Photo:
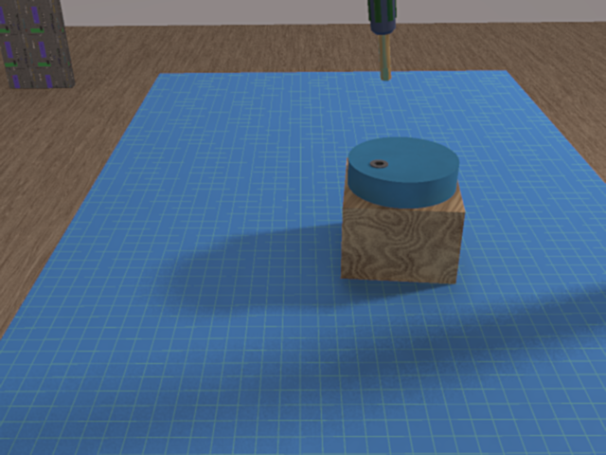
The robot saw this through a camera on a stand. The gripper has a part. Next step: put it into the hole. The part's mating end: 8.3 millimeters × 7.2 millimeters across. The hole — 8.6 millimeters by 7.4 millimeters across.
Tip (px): (386, 79)
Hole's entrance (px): (379, 163)
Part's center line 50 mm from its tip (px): (382, 12)
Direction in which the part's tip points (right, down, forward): [0.12, 0.84, 0.52]
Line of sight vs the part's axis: 70 deg
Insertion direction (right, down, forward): [0.01, 0.86, 0.51]
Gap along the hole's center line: 70 mm
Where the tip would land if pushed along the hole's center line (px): (381, 163)
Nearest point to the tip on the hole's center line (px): (383, 79)

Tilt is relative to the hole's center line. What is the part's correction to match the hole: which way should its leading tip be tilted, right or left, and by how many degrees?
Left, 6 degrees

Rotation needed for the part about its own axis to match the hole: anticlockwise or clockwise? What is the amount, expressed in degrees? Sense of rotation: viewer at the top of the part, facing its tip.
Unclear from this view: somewhere between 32 deg clockwise and 11 deg anticlockwise. I'd look again from closer, or from another side.

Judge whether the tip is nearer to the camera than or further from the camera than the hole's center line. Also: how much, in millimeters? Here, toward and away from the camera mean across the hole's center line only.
Nearer, 1 mm
